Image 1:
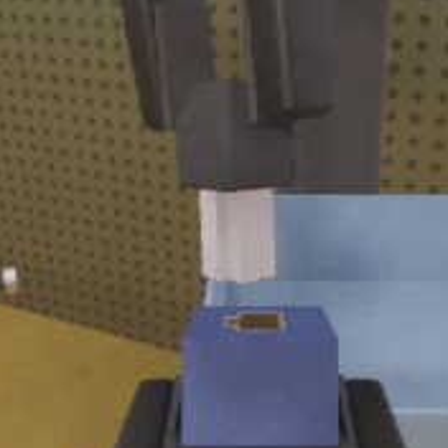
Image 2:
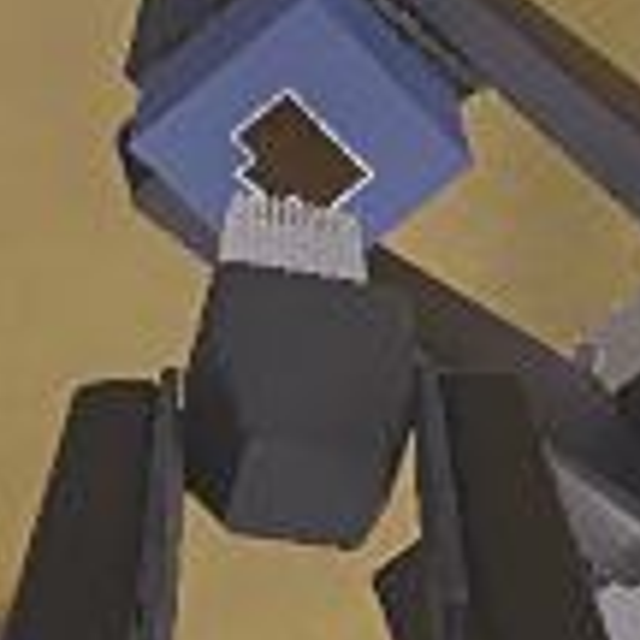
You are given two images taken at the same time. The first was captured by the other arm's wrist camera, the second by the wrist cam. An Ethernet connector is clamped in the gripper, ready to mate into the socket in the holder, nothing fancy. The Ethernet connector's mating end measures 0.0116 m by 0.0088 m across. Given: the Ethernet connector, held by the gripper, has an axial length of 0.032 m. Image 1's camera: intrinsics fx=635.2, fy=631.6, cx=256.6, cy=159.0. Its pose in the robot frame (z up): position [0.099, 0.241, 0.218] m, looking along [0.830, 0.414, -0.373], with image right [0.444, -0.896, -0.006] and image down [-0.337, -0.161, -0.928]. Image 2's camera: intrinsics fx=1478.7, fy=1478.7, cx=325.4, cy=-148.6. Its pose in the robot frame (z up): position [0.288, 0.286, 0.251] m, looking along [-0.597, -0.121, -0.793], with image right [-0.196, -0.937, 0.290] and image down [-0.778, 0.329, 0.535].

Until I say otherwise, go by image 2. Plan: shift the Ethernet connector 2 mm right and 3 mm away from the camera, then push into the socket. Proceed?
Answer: Not yet. That move goes the wrong way. Tilt the Ethernet connector's back end 5° toward the camera, pivoting on its leading end. Roll it 35° clockwise, as seen from its back end. Move the Ethernet connector 2 mm right and 3 mm toward the camera. Then slide it straight in.
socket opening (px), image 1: [259, 321]
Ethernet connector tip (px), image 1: [239, 274]
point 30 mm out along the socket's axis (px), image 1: [259, 145]
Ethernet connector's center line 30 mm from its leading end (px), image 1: [232, 95]
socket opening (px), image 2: [302, 155]
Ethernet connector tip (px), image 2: [286, 231]
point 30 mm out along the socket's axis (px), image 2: [308, 334]
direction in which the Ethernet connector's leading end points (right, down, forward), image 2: [-0.07, -0.35, 0.93]
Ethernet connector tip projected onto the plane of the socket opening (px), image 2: [286, 188]
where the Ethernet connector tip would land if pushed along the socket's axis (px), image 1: [239, 323]
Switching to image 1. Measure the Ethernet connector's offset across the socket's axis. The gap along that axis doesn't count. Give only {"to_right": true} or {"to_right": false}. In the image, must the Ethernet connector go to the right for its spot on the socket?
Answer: {"to_right": true}
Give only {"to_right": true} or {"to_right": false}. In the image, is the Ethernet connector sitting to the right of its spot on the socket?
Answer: {"to_right": false}
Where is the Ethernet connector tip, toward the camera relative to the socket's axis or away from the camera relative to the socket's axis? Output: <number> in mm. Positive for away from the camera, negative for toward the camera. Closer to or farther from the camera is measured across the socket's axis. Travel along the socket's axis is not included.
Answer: -2
